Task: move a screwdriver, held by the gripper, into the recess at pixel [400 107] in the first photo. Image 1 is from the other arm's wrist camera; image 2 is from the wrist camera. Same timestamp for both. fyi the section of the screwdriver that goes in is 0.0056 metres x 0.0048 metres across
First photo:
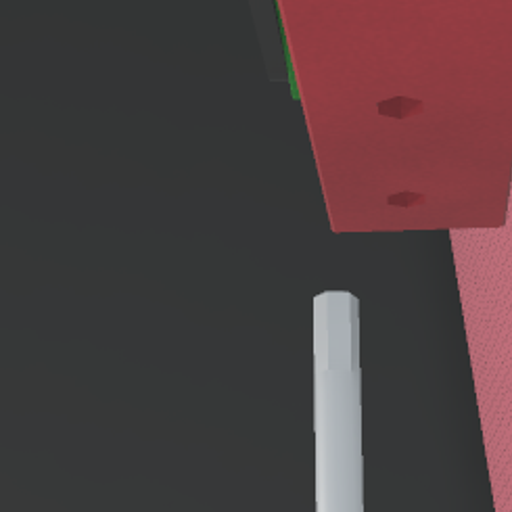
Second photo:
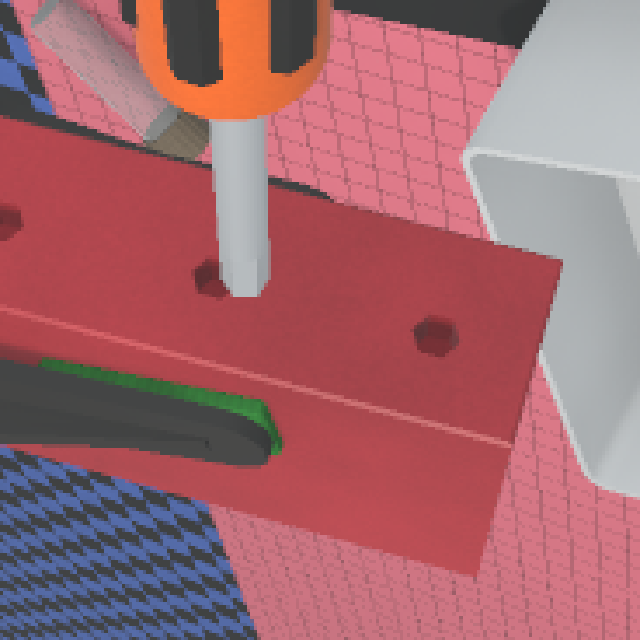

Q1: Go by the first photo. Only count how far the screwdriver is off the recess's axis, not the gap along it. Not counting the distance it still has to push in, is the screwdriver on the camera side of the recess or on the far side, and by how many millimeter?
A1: On the far side, 7.5 mm.
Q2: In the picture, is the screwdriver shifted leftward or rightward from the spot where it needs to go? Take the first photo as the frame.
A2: It's shifted leftward.
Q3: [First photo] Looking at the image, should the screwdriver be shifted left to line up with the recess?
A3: No
